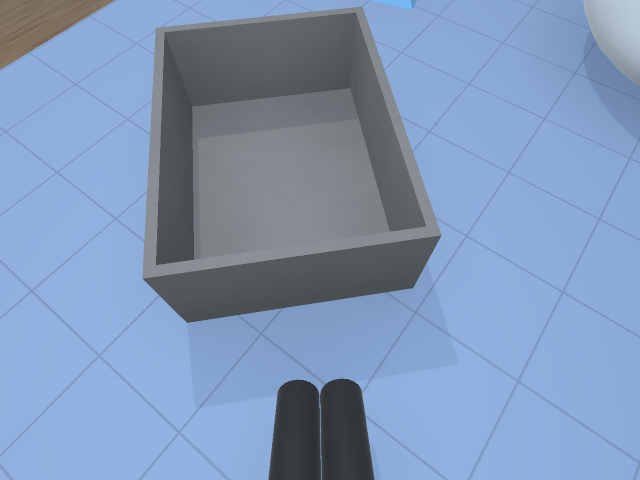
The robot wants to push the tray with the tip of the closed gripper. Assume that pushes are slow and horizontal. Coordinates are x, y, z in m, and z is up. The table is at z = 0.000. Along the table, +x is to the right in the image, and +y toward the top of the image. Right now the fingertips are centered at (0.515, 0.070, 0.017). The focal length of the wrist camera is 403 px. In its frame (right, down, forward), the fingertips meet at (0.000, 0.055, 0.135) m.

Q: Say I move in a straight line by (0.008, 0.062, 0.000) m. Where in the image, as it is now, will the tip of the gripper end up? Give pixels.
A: (340, 239)

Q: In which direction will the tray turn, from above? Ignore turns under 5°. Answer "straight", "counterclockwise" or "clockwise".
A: counterclockwise
